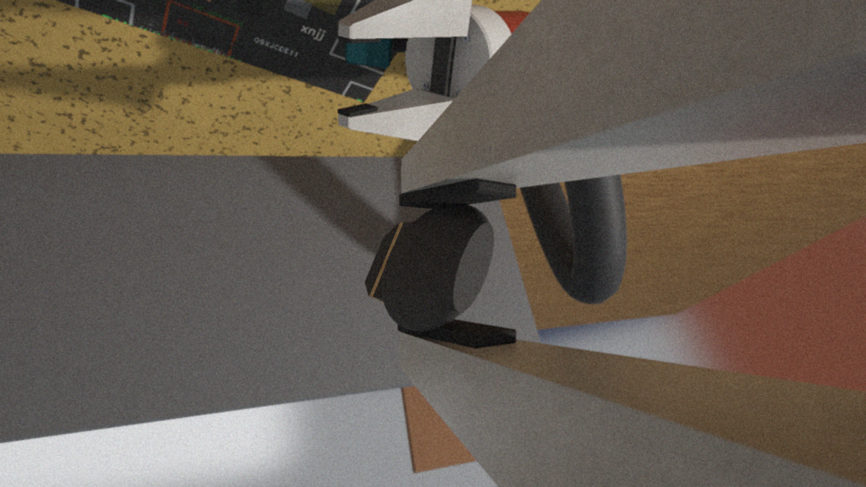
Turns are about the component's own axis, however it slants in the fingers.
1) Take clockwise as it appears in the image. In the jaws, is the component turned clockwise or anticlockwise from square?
Clockwise

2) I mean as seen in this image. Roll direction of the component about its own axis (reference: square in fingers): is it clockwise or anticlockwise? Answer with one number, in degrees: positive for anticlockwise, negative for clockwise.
-24.3

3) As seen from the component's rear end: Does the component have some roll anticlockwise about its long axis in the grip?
No

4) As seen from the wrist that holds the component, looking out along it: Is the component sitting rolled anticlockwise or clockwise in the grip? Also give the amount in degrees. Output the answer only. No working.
Clockwise, 24.3 deg

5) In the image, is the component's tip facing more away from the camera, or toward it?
Away
